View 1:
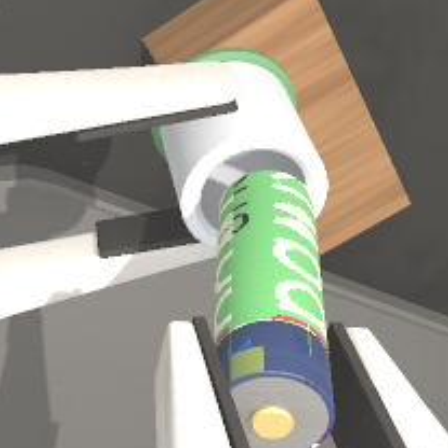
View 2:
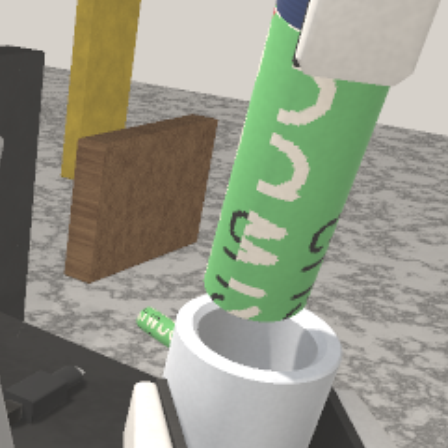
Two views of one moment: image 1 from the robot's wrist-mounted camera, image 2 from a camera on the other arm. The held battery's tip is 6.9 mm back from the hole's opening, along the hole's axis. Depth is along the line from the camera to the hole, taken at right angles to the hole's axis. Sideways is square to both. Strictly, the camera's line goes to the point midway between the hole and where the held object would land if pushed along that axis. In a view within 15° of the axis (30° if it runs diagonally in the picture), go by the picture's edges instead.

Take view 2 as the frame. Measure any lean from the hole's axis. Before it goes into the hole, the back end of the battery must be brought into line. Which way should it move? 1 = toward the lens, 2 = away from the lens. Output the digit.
2

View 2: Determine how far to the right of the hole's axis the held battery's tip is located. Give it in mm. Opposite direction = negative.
-2

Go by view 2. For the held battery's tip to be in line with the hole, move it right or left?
Right
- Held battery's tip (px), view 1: (265, 208)
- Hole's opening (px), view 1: (253, 198)
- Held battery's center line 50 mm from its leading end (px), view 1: (271, 418)
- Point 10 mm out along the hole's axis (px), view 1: (266, 231)
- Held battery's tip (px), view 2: (254, 288)
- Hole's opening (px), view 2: (258, 332)
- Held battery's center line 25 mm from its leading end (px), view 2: (305, 131)
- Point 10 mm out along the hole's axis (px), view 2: (277, 272)
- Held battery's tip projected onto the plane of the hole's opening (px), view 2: (242, 329)
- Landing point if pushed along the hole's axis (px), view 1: (256, 186)
